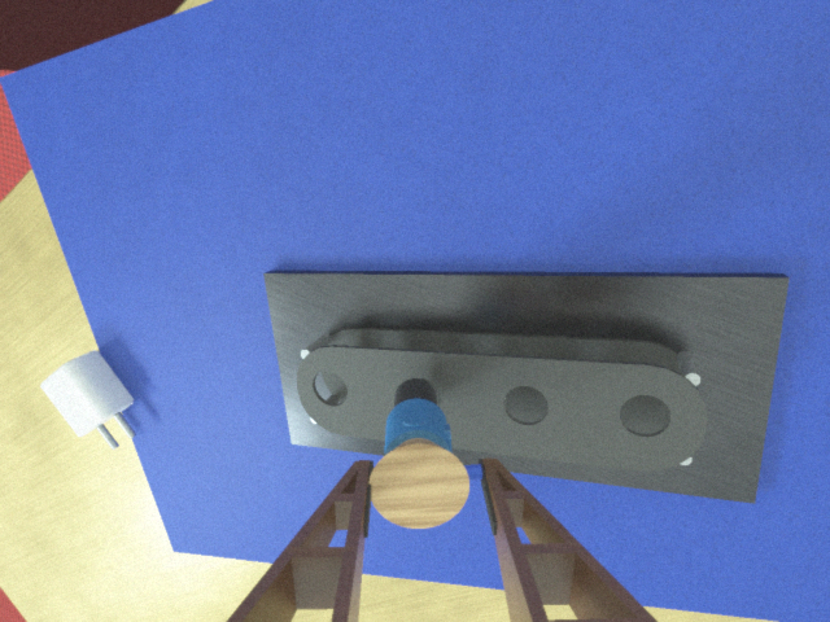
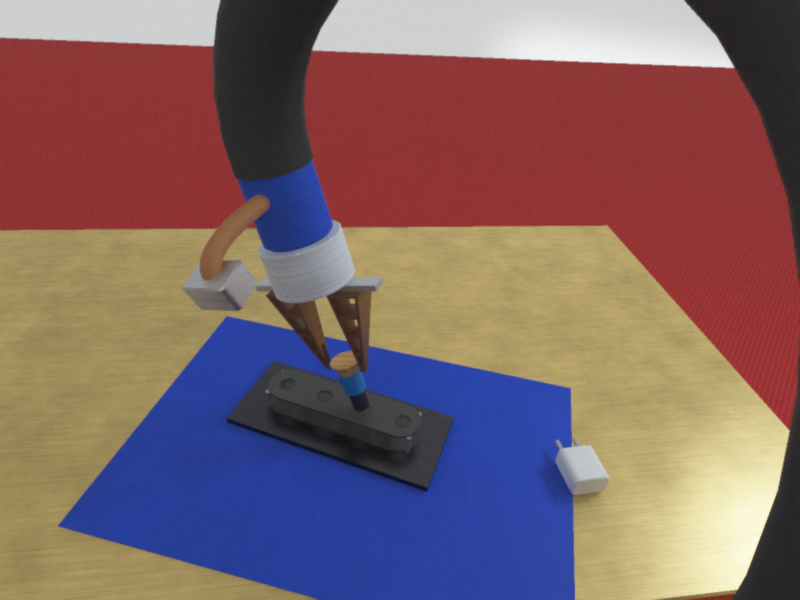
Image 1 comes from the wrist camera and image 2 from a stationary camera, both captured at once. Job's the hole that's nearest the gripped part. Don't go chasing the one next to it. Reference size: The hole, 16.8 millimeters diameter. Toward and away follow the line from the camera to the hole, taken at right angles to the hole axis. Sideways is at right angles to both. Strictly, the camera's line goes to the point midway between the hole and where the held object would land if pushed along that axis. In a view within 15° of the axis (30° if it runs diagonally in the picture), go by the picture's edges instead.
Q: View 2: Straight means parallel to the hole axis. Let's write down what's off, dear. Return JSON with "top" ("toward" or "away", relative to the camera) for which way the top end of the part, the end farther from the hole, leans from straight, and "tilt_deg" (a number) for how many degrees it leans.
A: {"top": "away", "tilt_deg": 8}
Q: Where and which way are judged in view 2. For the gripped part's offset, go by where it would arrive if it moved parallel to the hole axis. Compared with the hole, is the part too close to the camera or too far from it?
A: Too close
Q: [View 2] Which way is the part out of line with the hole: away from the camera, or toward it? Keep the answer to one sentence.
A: It is out of line toward the camera.
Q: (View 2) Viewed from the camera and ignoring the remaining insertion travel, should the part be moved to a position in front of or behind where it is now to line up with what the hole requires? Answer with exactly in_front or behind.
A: behind
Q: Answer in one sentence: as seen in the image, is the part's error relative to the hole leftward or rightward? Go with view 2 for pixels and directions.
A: Its error is leftward.
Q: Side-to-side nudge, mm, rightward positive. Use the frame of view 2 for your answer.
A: 1.7 mm
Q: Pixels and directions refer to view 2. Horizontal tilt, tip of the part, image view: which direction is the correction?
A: Left
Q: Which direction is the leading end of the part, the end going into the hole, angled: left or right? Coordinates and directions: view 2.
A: right
